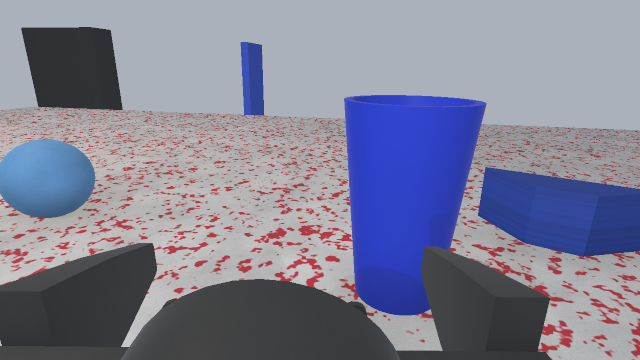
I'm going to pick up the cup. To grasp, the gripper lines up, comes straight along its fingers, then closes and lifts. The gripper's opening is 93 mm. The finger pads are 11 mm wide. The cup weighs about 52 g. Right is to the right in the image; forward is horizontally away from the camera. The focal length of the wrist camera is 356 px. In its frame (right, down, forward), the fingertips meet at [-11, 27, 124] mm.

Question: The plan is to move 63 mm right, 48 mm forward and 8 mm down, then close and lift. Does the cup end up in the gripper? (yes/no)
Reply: yes

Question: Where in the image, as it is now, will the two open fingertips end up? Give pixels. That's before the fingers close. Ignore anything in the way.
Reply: [332, 222] and [523, 225]
